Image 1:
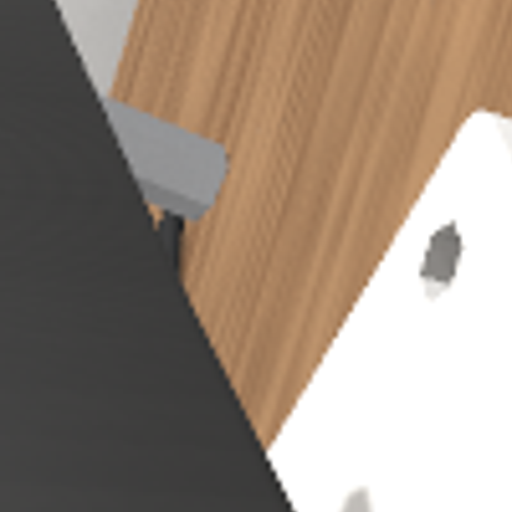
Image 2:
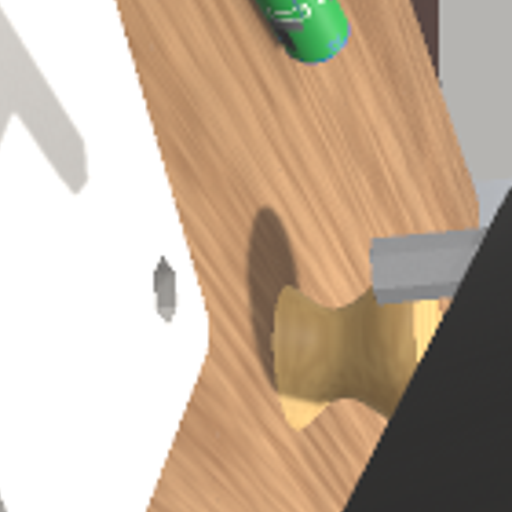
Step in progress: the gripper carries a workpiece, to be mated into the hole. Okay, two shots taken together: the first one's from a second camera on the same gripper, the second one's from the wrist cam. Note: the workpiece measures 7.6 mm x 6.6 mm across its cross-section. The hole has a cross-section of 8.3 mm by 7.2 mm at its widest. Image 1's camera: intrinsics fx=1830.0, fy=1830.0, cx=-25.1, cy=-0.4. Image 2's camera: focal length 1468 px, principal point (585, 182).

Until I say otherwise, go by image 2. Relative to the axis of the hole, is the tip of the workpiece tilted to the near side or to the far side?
Near side
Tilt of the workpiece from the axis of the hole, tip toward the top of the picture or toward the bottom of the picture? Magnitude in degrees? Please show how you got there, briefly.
Tip at (373, 271)
10 mm back along its center line: (461, 263)
If it were straight, that would be at (460, 263)
The difference has a component of 0.2 px toward the top of the picture
At about 8.76 px/mm, that's 0.2 / 8.76 = 0.0 mm
Its tail end leans asin(0.0 / 10) = 0° that way
Answer: 0°
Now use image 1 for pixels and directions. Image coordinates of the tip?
(211, 184)
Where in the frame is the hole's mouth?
(440, 261)
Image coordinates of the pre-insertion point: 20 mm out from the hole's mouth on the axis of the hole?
(251, 203)
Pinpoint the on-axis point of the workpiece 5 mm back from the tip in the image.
(163, 164)
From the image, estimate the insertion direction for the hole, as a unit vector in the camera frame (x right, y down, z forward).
[0.94, 0.30, 0.17]
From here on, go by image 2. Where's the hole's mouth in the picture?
(165, 290)
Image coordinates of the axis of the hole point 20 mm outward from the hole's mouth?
(336, 274)
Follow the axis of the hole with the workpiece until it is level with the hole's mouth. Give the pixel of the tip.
(167, 291)
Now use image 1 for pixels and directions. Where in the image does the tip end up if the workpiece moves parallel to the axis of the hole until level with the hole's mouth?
(441, 255)
